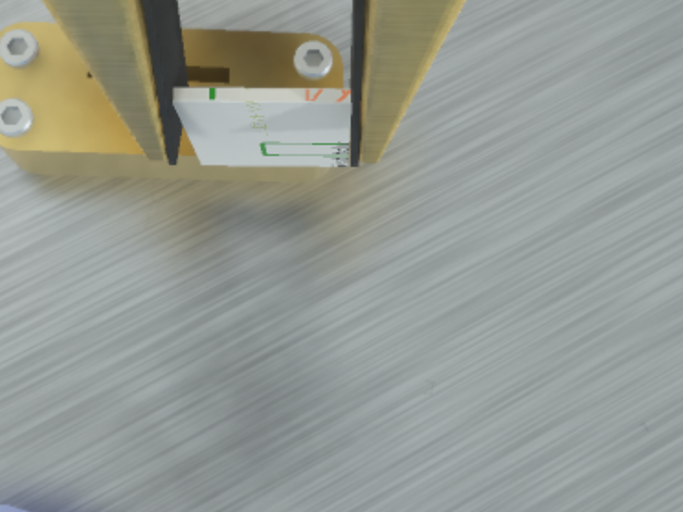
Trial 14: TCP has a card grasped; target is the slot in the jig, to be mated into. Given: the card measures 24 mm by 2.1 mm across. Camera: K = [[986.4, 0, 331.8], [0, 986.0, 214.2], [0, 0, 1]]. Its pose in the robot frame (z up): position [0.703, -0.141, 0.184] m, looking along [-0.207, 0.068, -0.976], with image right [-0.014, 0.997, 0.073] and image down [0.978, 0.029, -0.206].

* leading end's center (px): (274, 160)
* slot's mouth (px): (159, 72)
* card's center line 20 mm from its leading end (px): (267, 122)
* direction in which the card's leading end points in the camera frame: [0.00, 0.22, 0.98]

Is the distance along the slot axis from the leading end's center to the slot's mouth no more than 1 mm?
no
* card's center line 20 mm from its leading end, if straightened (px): (277, 124)
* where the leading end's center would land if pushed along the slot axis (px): (274, 174)

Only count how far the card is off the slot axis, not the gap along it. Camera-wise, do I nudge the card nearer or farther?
farther

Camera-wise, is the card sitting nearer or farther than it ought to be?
nearer

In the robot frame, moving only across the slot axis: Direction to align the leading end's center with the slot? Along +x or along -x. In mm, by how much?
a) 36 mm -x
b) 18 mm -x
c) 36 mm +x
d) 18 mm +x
b

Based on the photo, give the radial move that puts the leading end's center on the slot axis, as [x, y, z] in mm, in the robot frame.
[-17.8, -20.7, 0.0]

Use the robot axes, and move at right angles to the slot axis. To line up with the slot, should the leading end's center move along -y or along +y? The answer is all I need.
-y

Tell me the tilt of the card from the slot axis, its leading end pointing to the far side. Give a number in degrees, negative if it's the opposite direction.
-1

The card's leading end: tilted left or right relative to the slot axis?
right

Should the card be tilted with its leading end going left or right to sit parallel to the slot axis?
left
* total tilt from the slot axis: 4°
